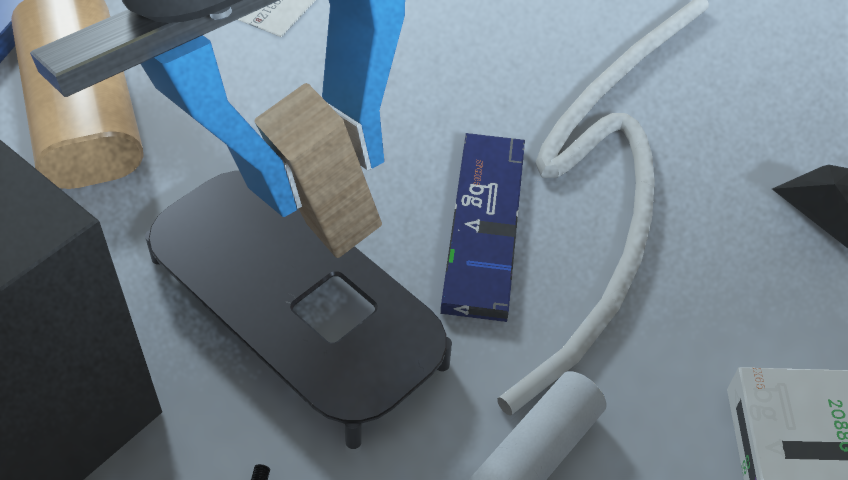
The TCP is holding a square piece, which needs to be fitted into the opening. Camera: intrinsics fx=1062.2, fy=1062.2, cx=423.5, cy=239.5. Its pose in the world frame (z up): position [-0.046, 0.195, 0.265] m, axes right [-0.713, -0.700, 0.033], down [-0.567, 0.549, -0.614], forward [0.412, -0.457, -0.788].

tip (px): (343, 222)
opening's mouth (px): (334, 306)
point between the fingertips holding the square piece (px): (316, 174)
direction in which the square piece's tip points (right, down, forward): [0.15, 0.47, 0.87]
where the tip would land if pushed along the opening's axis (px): (346, 283)
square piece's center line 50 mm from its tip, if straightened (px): (338, 102)

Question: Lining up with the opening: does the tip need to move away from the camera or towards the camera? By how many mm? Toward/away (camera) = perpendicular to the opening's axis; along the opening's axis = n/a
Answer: towards, 8.9 mm

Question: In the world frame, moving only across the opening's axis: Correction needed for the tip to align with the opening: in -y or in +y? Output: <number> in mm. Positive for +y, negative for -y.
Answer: 9.0

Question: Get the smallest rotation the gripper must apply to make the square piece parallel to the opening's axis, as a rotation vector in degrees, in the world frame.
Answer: [14, -1, 0]

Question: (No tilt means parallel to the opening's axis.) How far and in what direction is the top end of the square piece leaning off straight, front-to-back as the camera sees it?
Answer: 9° toward the camera

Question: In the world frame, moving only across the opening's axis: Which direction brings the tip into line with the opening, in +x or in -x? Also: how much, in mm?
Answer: -x, 4.0 mm

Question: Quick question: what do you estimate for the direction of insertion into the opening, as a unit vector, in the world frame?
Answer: [0.00, 0.00, -1.00]

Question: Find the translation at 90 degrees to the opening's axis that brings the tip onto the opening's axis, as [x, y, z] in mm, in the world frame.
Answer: [-4.0, 9.0, 0.0]

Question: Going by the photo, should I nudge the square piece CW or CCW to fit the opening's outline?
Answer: Nudge it 8° CCW.

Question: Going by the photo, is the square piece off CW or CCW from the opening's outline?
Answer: It's off 8° CW.

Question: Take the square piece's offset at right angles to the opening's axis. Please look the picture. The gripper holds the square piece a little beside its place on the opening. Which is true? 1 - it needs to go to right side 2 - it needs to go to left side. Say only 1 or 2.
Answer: 2

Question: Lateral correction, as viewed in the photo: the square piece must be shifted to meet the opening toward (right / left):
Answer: Left
